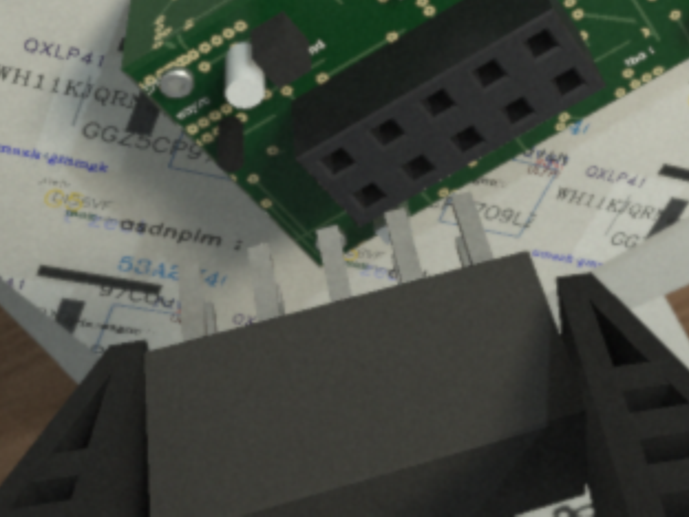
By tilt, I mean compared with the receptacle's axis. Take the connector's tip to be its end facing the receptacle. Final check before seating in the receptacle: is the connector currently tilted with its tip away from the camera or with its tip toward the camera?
It is tilted with its tip 8° toward the camera.
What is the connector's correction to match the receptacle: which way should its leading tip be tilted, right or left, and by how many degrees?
Right, 4 degrees
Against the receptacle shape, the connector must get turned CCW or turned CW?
CCW
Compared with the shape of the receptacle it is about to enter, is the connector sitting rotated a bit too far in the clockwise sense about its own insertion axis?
Yes
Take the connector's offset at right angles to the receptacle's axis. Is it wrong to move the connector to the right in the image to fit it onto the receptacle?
No
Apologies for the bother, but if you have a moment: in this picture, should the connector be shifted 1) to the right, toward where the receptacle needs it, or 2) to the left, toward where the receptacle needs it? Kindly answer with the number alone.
1
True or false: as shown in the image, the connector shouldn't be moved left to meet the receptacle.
True
